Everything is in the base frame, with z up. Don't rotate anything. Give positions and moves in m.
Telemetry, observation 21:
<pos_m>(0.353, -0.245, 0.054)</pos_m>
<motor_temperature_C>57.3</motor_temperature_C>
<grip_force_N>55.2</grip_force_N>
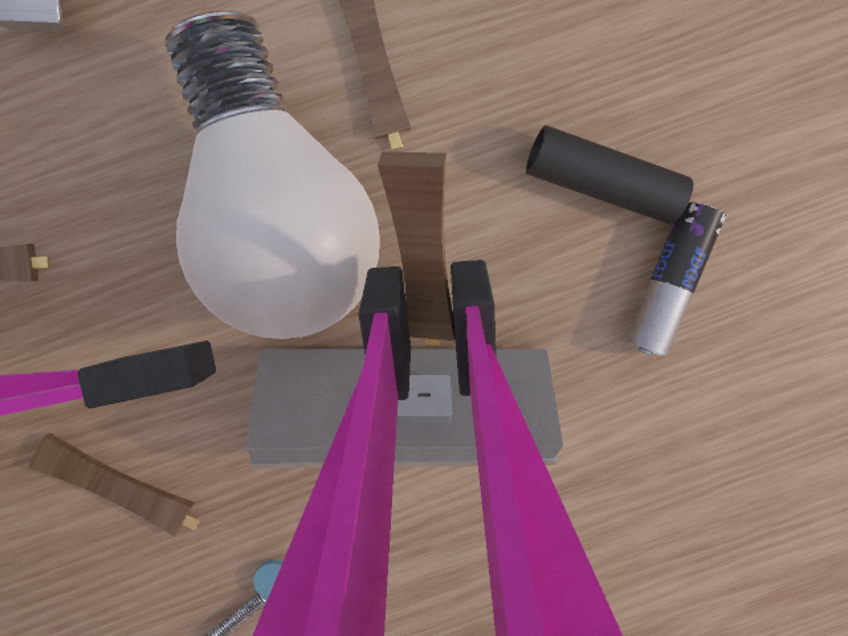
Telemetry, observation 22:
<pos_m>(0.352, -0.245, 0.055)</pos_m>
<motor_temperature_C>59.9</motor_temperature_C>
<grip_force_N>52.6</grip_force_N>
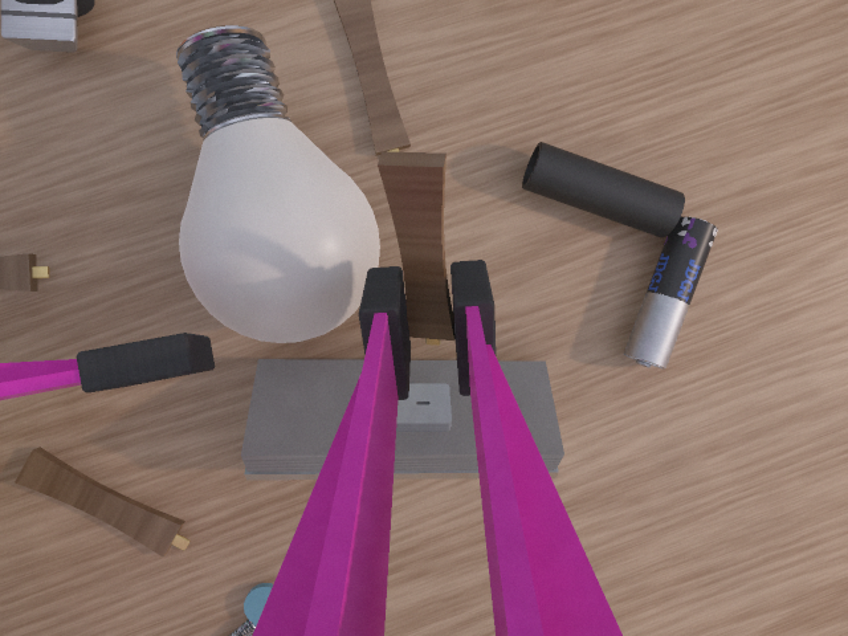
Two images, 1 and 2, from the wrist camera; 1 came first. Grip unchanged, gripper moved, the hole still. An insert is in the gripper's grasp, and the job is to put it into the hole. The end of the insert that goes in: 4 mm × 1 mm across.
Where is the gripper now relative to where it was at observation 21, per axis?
(-0.001, 0.000, 0.001)
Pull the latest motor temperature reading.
59.9 C
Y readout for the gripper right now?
-0.245
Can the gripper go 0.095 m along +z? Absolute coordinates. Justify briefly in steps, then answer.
Now at (0.352, -0.245, 0.055)
Move by (0.000, 0.000, 0.095)
x: 0.352 + 0.000 = 0.352
y: -0.245 + 0.000 = -0.245
z: 0.055 + 0.095 = 0.150
=> (0.352, -0.245, 0.150)
